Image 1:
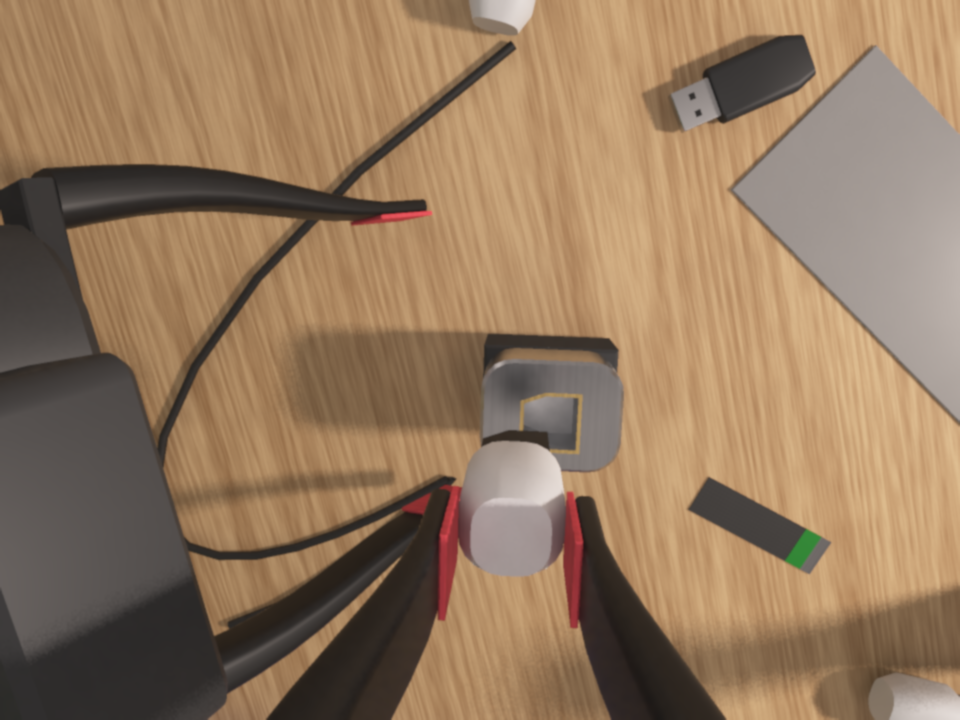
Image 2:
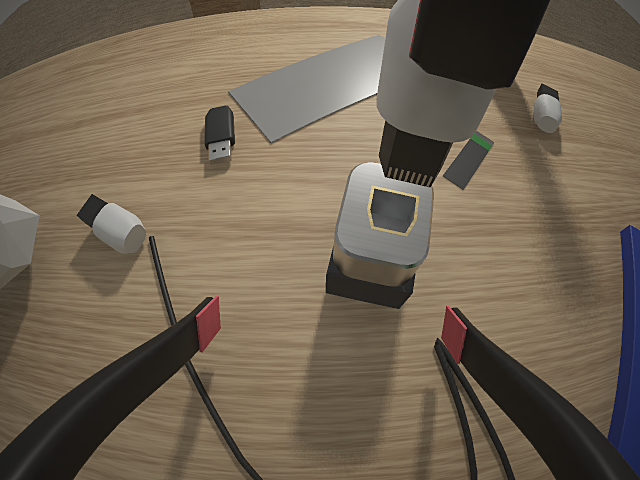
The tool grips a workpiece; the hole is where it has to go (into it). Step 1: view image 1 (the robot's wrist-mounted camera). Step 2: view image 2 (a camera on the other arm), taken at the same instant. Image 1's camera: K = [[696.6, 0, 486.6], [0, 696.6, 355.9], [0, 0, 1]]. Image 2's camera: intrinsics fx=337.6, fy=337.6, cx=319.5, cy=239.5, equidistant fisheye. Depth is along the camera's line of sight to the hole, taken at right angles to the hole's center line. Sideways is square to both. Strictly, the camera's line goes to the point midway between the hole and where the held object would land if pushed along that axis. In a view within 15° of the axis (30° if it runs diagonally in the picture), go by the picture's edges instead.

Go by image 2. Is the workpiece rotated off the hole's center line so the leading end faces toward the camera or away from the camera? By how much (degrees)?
0°
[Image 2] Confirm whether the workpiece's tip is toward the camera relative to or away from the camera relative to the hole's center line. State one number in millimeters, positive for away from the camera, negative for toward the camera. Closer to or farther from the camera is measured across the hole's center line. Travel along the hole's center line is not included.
-9.6
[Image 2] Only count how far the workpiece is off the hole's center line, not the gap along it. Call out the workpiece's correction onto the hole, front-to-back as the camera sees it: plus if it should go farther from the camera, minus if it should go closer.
+9.6 mm
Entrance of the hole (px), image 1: (550, 423)
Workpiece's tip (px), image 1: (514, 461)
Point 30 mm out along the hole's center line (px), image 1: (555, 458)
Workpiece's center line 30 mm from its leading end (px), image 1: (511, 515)
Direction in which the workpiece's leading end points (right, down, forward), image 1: [0.05, -0.18, 0.98]
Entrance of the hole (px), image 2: (392, 210)
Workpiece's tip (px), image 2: (410, 158)
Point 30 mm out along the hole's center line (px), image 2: (412, 152)
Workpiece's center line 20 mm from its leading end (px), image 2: (432, 89)
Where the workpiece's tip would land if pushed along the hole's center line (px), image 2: (383, 234)
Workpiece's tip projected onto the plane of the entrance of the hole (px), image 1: (515, 415)
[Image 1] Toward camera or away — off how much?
2.5 mm toward the camera.
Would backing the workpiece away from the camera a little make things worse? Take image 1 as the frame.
No
